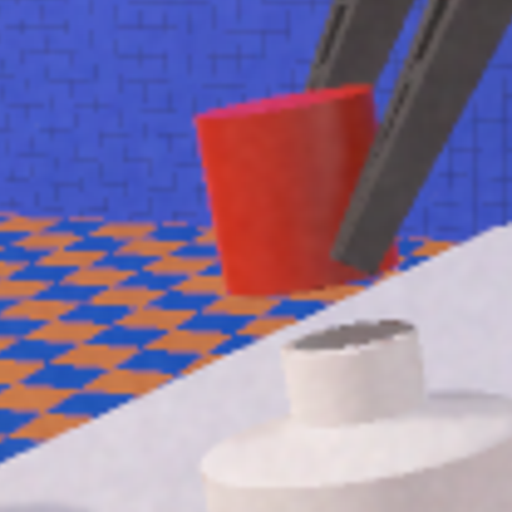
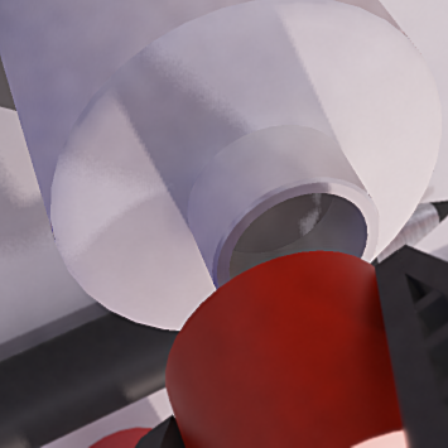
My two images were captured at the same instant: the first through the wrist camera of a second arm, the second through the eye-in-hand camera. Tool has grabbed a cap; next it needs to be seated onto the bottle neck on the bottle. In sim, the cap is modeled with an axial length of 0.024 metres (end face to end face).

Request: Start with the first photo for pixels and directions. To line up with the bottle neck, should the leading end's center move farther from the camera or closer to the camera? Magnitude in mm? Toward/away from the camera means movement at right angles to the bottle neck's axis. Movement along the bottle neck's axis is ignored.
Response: 5 mm closer
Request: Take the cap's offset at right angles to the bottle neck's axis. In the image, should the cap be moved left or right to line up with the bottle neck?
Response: Right
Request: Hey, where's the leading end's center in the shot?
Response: (312, 277)
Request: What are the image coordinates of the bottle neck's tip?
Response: (348, 336)
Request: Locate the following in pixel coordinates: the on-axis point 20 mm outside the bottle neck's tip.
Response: (324, 190)
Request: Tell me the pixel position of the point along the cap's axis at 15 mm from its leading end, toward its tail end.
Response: (294, 168)
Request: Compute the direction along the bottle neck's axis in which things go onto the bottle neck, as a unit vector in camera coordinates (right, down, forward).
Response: [0.16, 0.95, 0.26]
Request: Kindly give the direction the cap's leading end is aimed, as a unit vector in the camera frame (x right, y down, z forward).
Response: [0.16, 0.95, 0.26]
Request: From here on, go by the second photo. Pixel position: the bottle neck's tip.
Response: (300, 252)
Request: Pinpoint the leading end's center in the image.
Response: (284, 345)
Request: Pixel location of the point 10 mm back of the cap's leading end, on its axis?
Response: (317, 417)
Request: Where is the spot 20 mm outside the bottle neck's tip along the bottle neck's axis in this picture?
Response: (370, 386)
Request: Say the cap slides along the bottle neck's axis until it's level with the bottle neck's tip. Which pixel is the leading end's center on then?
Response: (259, 293)
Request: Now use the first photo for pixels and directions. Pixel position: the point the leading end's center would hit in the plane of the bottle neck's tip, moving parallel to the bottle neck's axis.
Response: (322, 334)
